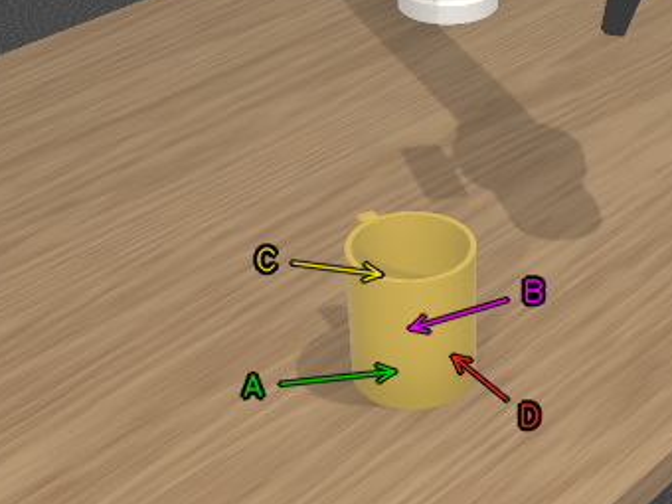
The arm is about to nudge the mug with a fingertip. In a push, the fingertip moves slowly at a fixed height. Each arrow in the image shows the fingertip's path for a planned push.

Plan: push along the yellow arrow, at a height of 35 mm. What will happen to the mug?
It slides, and turns clockwise by about 25° (seen from above).
